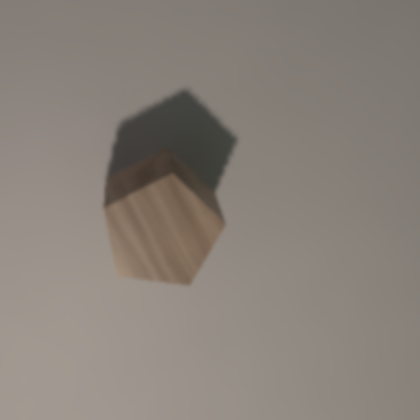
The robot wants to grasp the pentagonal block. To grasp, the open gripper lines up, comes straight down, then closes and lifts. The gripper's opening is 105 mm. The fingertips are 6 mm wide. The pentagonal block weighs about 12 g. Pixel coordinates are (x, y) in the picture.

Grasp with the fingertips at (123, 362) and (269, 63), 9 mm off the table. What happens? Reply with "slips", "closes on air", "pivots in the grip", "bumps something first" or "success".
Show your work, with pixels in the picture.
Way in: clear.
The fingers overlap it by 18 mm from their tips.
Width at the pads: 26 mm
Once gripped, the pads press on it about 20° from head-on.
Weight: about 12 g
Center of mass: (159, 217), 10 mm horizontally from the middle of where it's gripped
The pads can hold that.
Answer: success
